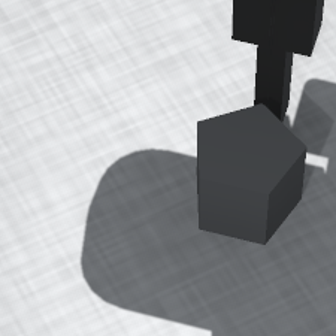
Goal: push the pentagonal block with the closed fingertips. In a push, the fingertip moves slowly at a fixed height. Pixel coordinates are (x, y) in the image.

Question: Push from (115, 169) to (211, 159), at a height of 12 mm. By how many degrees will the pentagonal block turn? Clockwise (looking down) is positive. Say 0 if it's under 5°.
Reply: 20
